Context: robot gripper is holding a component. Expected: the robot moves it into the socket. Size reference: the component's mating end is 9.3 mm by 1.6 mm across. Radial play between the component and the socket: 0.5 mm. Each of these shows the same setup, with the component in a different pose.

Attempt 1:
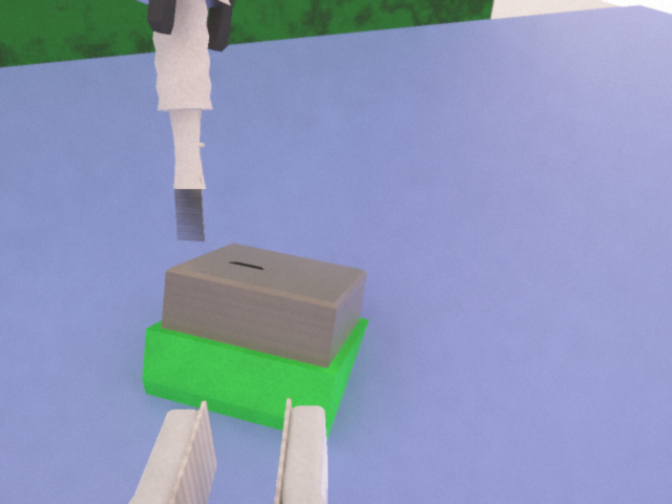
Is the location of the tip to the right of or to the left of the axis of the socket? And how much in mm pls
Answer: 15 mm left

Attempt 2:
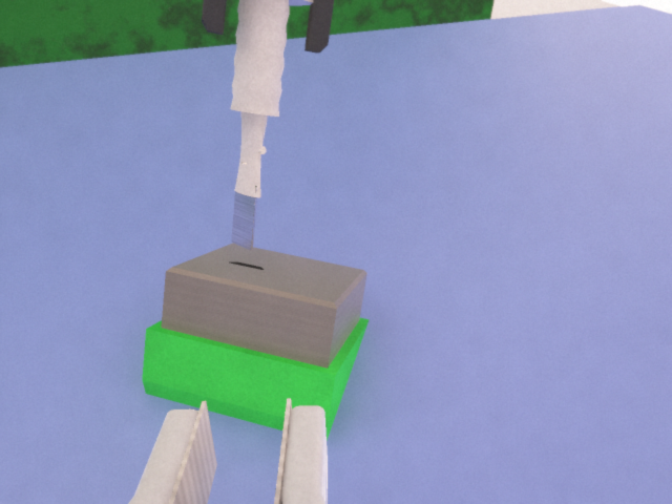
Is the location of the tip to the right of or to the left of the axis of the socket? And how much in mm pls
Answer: 2 mm left

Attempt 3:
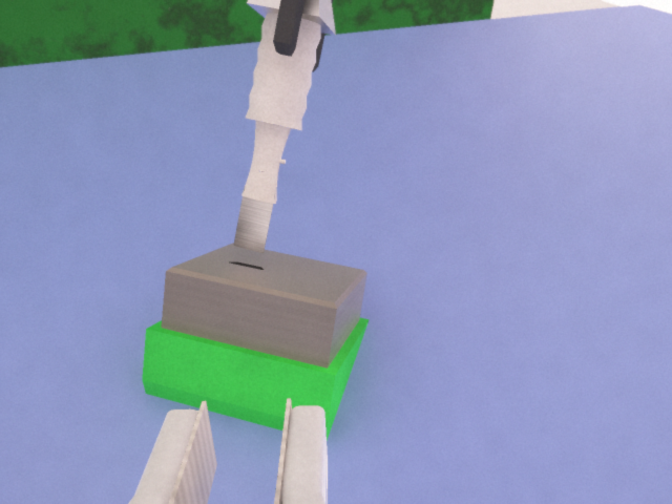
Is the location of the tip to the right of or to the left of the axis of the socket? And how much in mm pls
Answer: 0 mm

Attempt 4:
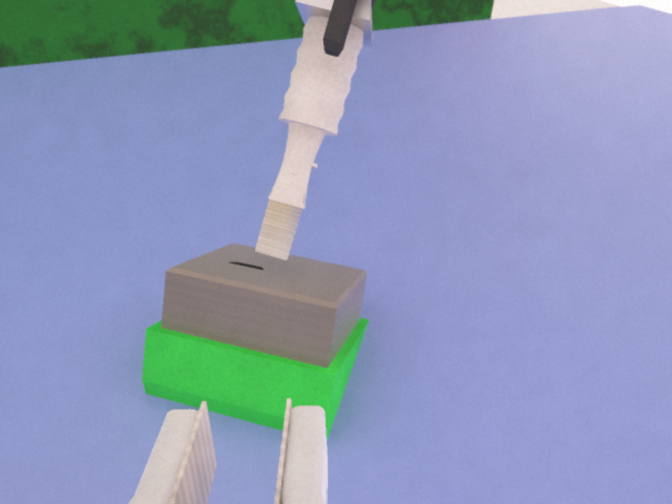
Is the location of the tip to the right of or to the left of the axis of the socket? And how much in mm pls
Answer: 6 mm right

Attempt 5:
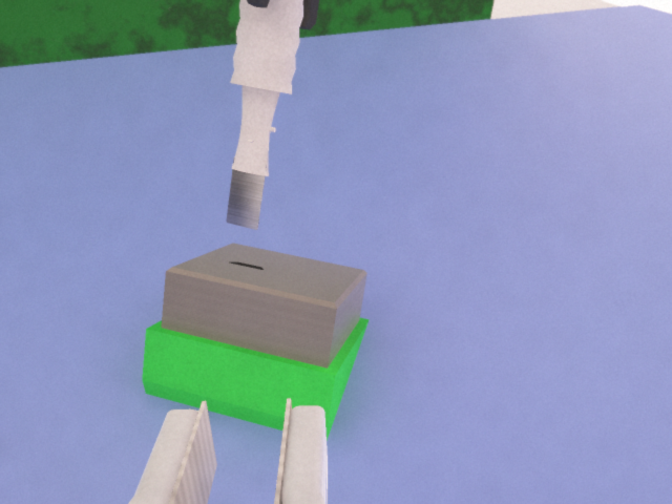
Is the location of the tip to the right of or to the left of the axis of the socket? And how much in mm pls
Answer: 2 mm left

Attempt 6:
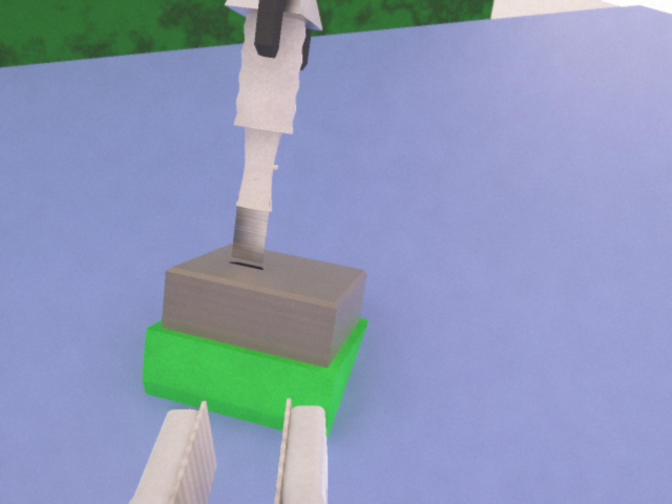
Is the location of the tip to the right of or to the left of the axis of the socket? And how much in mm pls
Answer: 0 mm
